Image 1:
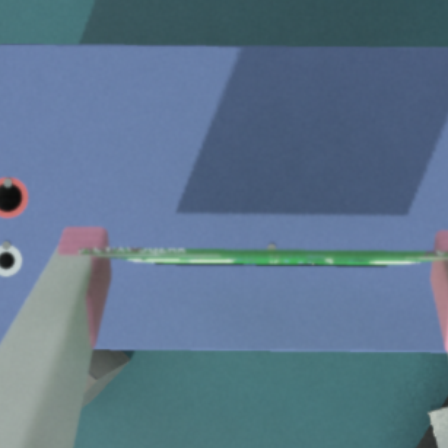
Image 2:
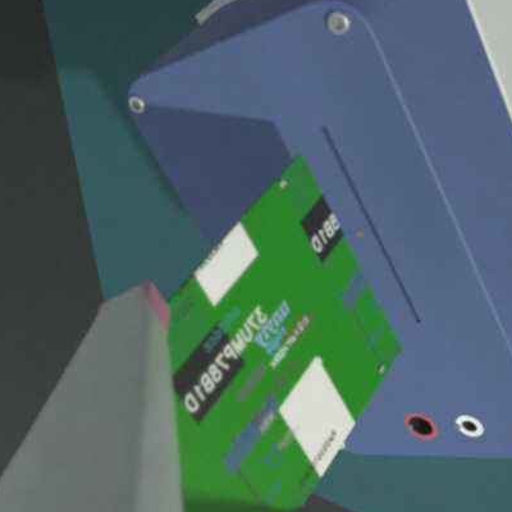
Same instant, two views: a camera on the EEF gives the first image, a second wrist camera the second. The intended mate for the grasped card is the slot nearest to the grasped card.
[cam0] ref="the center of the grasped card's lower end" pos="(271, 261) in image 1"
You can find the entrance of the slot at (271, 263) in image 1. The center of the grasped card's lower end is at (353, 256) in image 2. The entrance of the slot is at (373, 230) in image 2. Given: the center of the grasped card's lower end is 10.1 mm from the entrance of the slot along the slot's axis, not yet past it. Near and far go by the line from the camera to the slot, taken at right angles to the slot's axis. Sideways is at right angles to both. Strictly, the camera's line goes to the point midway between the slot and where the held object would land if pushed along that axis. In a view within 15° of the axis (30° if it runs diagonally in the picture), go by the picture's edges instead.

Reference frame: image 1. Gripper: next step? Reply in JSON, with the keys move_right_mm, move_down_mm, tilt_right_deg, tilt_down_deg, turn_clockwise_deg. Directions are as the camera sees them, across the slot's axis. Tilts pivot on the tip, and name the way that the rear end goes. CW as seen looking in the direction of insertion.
{"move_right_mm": 0.0, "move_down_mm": 0.1, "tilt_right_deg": 0, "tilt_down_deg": 0, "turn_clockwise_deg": 0}
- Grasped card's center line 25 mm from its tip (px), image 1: (271, 260)
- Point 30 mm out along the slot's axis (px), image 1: (271, 260)
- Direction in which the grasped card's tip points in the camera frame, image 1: [0.00, 0.06, 1.00]
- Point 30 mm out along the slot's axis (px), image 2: (313, 311)
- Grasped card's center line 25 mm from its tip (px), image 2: (302, 326)
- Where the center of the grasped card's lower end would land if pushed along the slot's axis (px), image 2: (373, 230)
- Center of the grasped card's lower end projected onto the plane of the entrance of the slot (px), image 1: (271, 262)
